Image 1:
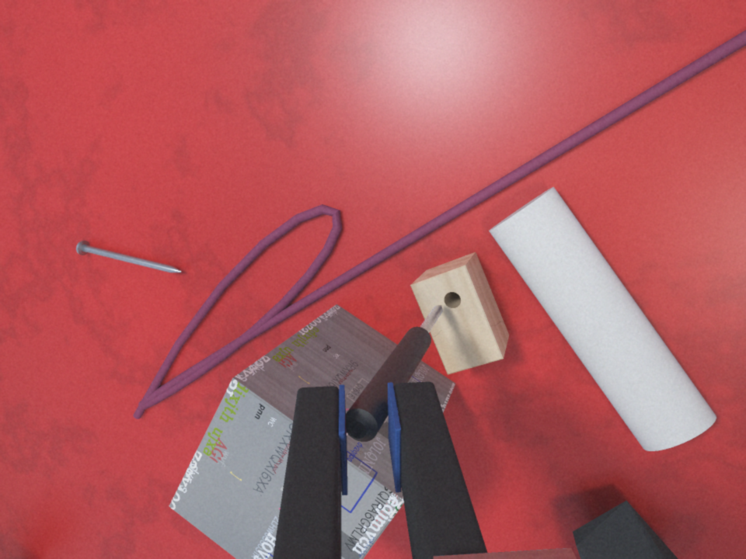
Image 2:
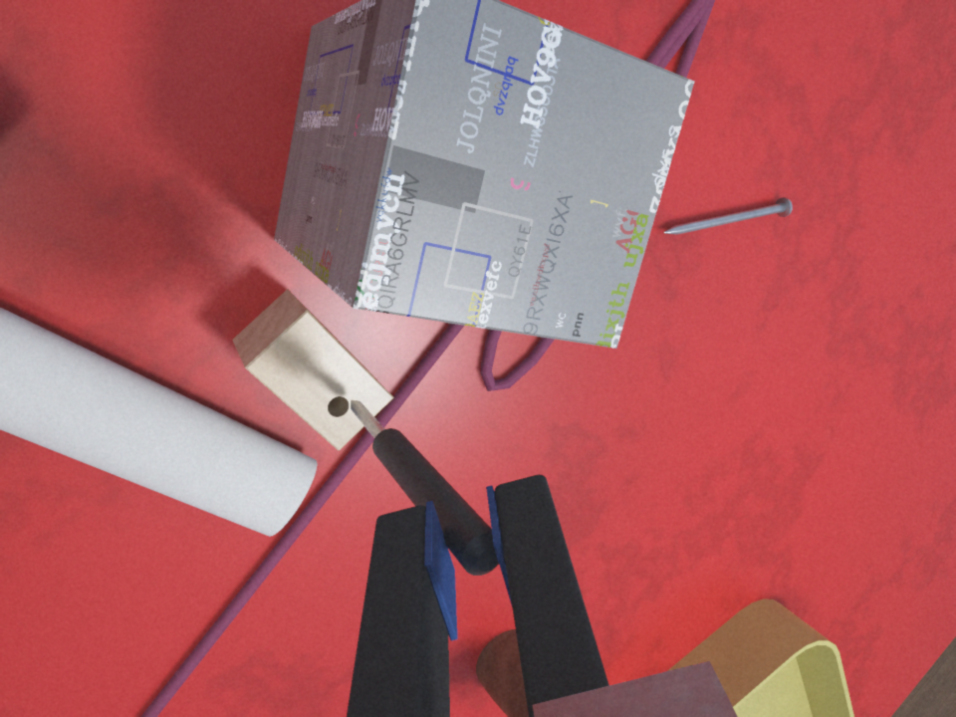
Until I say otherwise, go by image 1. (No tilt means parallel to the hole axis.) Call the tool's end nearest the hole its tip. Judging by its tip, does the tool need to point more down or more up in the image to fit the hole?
down
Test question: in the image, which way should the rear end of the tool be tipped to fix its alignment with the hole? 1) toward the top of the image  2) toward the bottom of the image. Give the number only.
1
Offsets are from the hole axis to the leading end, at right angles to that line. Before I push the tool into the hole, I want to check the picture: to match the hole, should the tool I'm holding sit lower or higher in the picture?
higher
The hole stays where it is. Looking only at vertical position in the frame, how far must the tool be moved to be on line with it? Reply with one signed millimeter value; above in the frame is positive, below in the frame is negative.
+1.6 mm
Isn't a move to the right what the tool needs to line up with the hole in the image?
Yes
